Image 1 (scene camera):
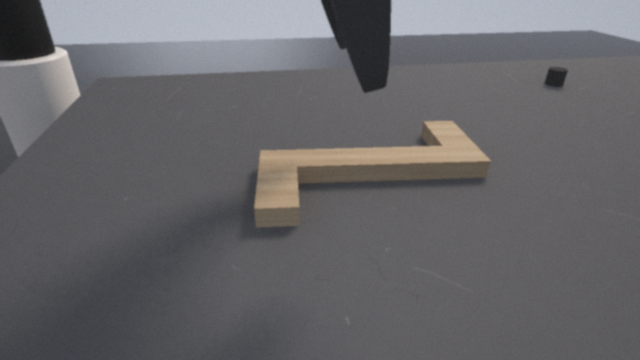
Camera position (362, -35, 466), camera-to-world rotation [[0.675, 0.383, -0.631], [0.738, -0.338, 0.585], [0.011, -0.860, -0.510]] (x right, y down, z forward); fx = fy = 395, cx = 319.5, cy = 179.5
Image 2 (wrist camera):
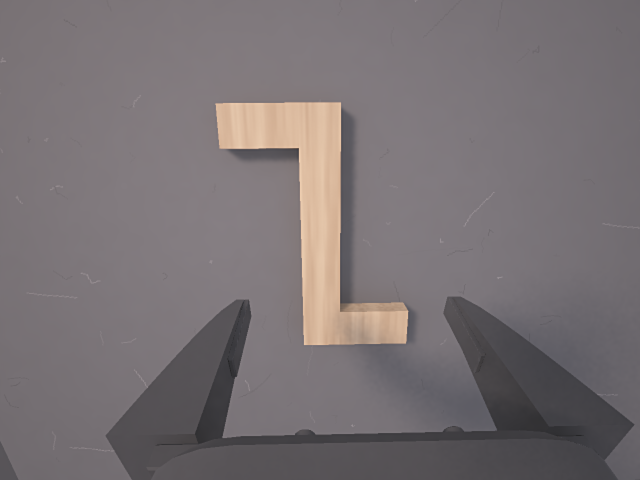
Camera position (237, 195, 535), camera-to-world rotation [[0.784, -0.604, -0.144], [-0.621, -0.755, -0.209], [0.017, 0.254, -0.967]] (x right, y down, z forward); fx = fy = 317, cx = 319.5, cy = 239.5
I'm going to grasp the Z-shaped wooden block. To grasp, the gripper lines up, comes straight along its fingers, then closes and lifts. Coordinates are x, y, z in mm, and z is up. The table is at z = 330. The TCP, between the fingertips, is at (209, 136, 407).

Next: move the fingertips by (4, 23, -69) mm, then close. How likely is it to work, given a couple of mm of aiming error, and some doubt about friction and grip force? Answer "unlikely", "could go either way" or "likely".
likely

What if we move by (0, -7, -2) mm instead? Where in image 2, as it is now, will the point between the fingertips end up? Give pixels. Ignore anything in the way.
(356, 314)

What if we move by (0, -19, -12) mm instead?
(368, 321)
